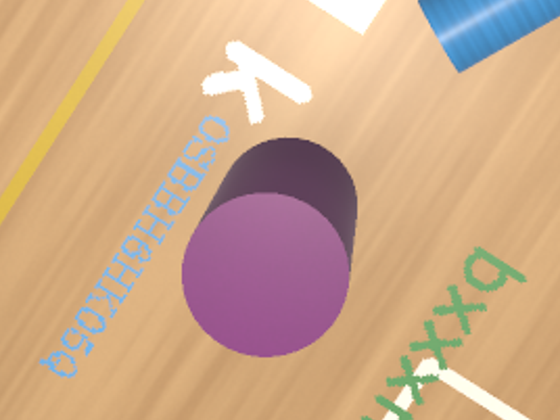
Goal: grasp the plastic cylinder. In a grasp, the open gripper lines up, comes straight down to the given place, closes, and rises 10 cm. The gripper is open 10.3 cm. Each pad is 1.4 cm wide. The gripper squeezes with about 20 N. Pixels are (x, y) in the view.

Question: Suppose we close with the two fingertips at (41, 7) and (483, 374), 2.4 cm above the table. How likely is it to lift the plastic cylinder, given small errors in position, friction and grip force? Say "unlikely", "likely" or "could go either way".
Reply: likely
